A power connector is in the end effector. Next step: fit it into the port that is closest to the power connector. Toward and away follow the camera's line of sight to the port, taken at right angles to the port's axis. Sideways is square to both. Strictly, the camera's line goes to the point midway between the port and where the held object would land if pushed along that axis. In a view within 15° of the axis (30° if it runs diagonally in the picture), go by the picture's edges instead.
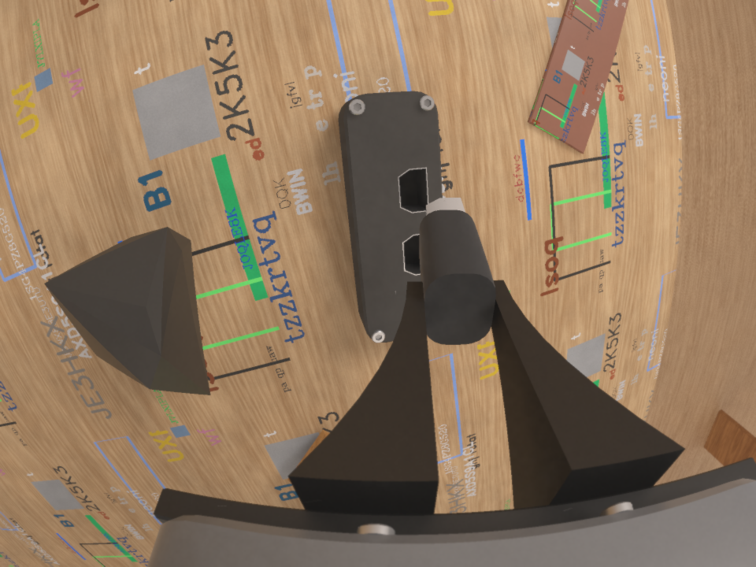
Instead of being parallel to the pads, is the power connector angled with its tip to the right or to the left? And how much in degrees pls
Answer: 0.0°
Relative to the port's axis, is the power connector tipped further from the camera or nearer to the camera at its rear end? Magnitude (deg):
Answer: 6.9° nearer
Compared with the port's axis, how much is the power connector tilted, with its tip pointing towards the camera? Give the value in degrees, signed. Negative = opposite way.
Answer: -6.9
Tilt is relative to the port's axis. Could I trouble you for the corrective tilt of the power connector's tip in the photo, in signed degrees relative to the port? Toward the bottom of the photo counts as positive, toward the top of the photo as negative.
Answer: +19.0°
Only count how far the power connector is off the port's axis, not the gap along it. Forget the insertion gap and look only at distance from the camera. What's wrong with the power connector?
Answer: Too far from the camera.
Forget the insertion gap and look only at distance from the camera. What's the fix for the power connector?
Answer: Move it toward the camera.
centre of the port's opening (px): (413, 190)
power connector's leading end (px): (442, 221)
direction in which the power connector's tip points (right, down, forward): [0.05, -0.57, 0.82]
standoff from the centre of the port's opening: 34.7 mm
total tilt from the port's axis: 20.2°
